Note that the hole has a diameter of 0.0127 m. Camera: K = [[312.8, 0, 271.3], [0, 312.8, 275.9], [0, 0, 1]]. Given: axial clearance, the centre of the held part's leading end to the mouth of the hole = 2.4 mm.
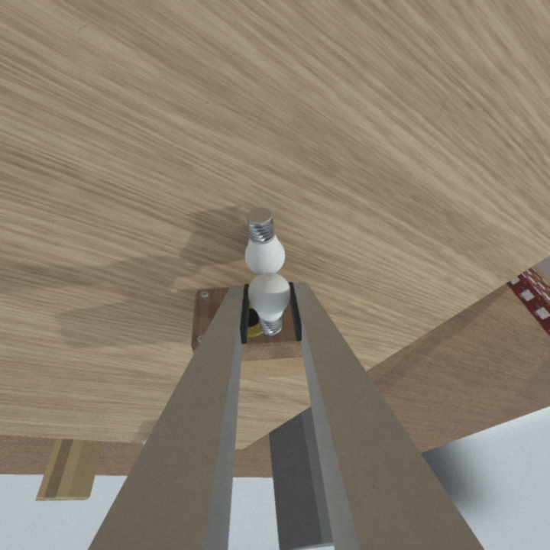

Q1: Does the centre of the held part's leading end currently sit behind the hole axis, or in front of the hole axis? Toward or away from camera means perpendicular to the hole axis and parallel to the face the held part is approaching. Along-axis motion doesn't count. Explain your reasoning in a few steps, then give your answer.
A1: Leading end at [270, 326], hole at [248, 317]
Gap along the axis ≈ 2.4 mm
Pushed straight in, it lands at [270, 328]
Its miss has a component of 10.7 px toward the viewer
Scale that way ≈ 1.56 px/mm
Offset = 10.7 / 1.56 = 6.9 mm
Final answer: in front
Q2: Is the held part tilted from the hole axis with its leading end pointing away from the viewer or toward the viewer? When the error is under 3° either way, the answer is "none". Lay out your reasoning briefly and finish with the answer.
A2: Leading end at [270, 326]
30 mm back along its center line: [268, 286]
If it were straight, that would be at [273, 288]
The difference has a component of 2.2 px away from the viewer
At about 1.66 px/mm, that's 2.2 / 1.66 = 1.3 mm
Its rear end leans asin(1.3 / 30) = 2° that way, so its leading end points toward the viewer
Final answer: none
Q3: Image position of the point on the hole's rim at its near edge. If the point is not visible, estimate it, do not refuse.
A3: [248, 327]
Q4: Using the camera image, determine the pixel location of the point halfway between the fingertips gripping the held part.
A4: [269, 289]
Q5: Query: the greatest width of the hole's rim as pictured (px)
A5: 23
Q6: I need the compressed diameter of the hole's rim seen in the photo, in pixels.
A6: 19
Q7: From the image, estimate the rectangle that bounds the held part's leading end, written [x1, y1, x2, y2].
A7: [259, 317, 281, 335]
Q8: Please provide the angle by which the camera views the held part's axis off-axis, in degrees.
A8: 37
